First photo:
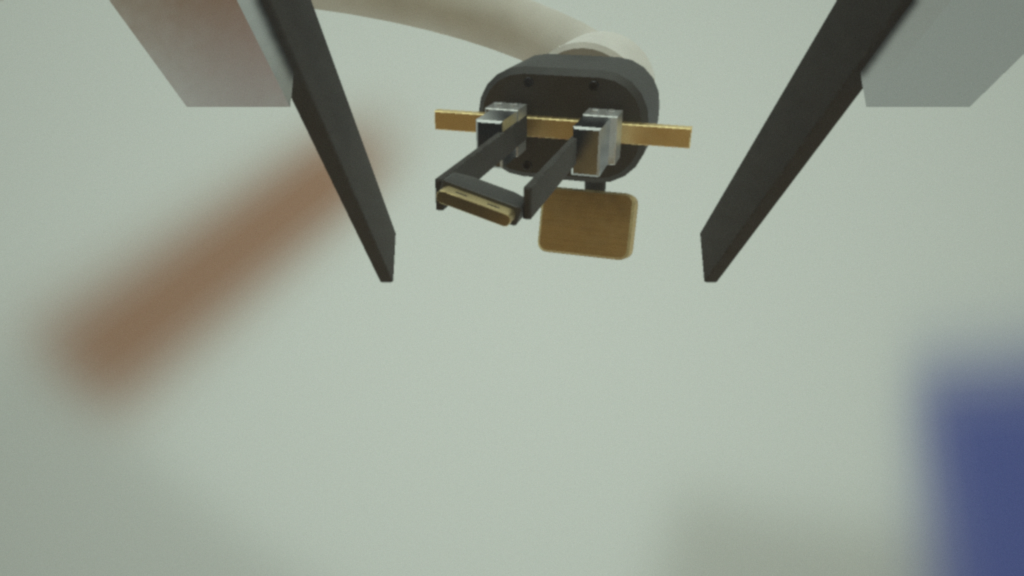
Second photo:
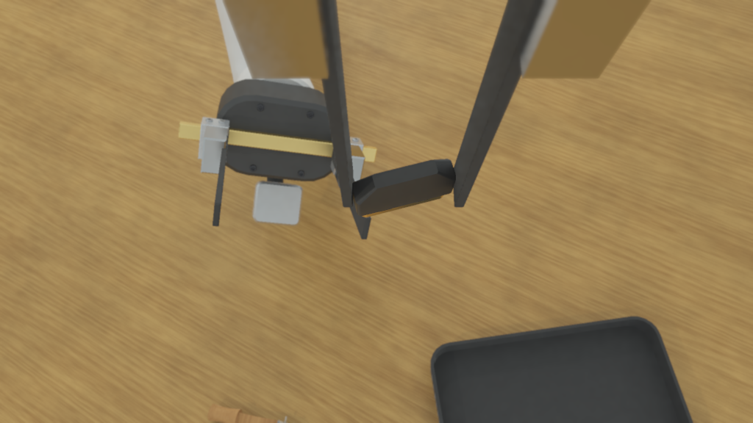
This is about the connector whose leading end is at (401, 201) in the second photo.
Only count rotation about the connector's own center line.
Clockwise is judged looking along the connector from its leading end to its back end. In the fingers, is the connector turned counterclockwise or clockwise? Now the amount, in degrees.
15° clockwise

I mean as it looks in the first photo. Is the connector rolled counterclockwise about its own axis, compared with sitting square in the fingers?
No

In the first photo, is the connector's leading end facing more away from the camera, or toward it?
Toward

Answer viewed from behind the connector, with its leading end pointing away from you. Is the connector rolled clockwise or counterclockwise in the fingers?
Counterclockwise
